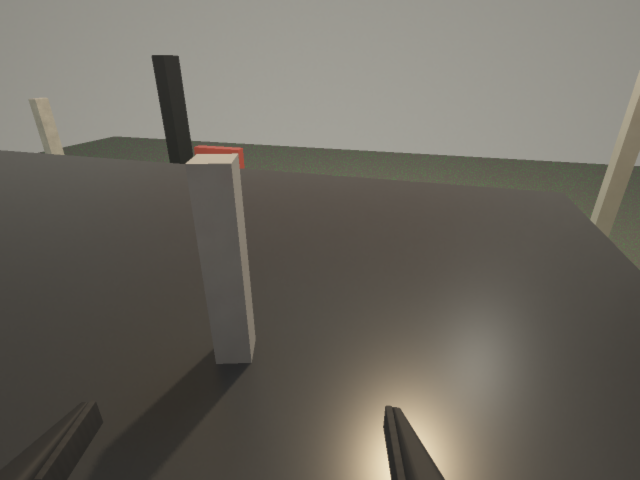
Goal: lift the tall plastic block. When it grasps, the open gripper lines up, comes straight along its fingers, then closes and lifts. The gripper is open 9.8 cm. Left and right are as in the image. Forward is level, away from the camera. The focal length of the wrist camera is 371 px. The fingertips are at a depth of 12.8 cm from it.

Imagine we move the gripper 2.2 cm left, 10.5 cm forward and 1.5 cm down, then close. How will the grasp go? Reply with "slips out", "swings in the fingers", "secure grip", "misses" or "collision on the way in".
secure grip
